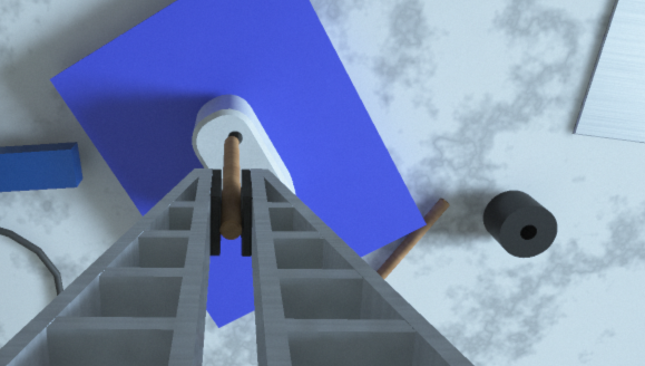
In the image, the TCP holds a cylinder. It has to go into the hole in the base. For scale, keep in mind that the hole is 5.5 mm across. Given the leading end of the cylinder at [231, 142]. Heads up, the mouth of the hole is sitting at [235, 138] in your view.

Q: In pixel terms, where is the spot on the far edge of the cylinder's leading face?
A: [231, 148]

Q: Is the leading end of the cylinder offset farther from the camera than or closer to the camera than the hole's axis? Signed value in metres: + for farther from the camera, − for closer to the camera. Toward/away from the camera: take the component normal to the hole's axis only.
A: -0.001

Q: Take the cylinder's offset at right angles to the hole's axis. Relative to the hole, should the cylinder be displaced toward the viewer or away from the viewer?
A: Away from the viewer

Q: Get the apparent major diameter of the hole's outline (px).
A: 15 px

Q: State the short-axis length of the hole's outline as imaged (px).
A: 15 px

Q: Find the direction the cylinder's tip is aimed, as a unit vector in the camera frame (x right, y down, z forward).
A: [0.02, -0.33, 0.94]

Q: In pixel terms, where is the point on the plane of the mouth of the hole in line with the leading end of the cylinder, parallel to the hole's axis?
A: [231, 134]

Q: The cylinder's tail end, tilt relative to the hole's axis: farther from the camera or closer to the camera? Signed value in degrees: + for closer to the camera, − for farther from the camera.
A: 0

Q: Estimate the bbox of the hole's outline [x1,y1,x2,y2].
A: [227, 130, 242, 145]

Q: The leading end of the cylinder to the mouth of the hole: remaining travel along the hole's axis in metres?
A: 0.011 m

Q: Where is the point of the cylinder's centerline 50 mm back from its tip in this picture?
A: [231, 196]

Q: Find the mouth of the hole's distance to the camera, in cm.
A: 22.2 cm
